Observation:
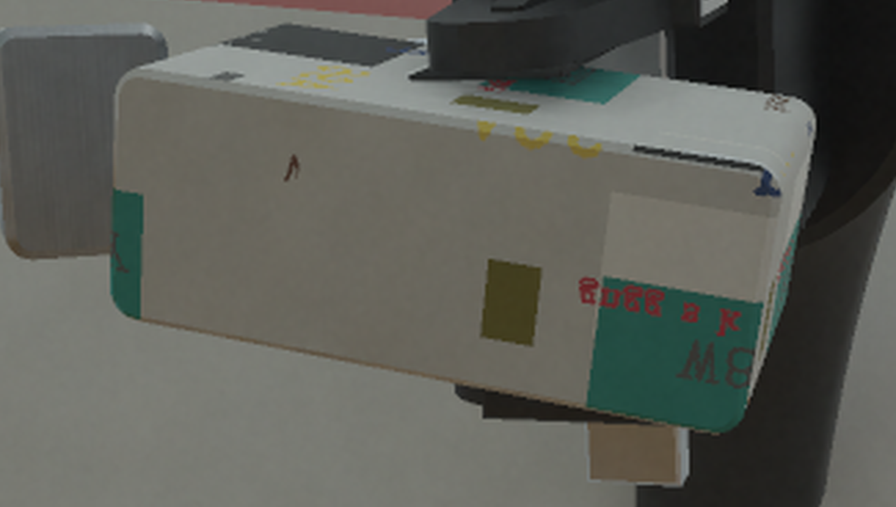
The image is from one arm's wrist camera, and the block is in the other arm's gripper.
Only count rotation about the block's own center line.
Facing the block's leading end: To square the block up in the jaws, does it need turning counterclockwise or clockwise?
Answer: Counterclockwise
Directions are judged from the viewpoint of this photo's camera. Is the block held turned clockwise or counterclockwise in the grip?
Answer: Clockwise
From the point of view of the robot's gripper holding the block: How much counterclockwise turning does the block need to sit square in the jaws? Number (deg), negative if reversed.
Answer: -10.3
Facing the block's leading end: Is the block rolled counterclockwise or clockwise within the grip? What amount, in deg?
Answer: Clockwise, 10.3 deg
